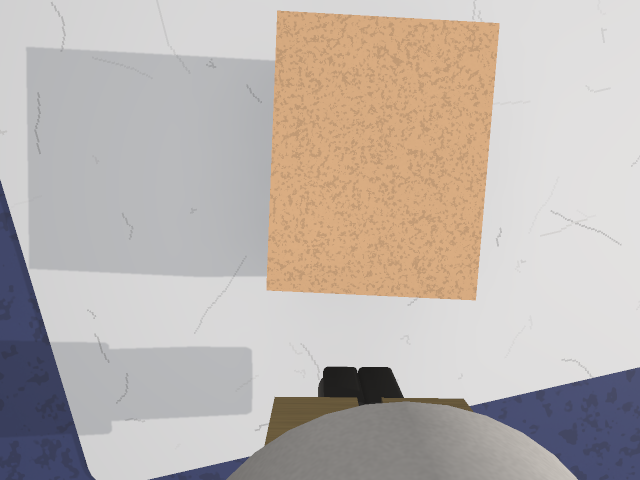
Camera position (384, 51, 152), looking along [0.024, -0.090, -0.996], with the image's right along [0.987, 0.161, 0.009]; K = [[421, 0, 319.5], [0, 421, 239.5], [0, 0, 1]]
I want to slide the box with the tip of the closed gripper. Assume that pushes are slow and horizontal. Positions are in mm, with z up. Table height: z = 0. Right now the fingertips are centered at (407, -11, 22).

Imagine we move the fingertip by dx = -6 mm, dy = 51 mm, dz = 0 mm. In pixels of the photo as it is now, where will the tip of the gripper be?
(365, 244)

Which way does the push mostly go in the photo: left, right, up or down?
up

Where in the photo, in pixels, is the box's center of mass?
(370, 166)

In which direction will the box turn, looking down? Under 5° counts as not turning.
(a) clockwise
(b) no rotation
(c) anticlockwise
b

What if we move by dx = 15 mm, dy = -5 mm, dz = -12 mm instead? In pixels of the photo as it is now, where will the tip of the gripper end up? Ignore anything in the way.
(393, 407)

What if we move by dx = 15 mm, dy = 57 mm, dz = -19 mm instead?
(420, 233)

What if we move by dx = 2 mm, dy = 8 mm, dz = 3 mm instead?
(367, 384)

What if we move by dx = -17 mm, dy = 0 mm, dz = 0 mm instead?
(304, 395)

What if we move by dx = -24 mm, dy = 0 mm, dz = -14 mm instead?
(286, 374)

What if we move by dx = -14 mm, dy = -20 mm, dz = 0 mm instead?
(304, 457)

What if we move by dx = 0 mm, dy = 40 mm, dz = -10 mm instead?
(374, 276)

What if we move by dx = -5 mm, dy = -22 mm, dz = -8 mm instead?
(329, 450)
